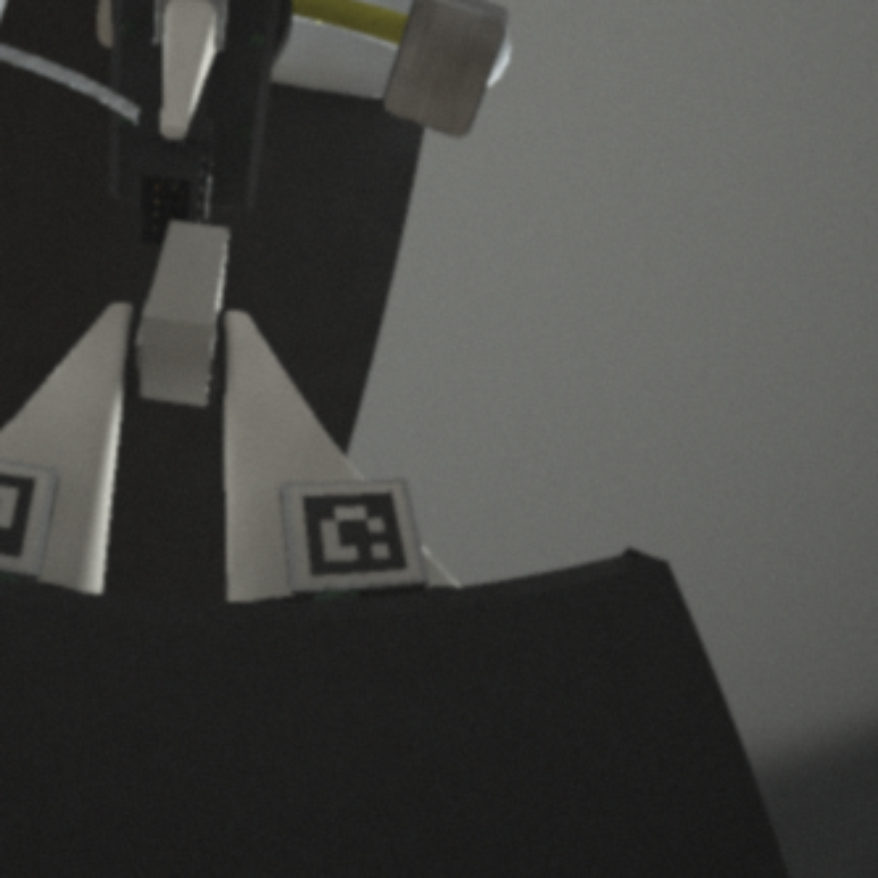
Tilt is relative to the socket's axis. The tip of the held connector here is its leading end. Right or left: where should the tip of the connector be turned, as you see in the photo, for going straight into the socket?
left
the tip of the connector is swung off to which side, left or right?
right
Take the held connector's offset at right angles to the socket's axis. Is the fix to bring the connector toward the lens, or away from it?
Away from the lens, 10.9 mm.
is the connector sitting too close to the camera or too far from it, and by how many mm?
too close to the camera, 10.9 mm
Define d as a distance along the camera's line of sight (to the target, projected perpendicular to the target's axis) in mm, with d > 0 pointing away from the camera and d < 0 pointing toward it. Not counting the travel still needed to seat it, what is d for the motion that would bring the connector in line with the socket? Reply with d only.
10.9
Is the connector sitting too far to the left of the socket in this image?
No
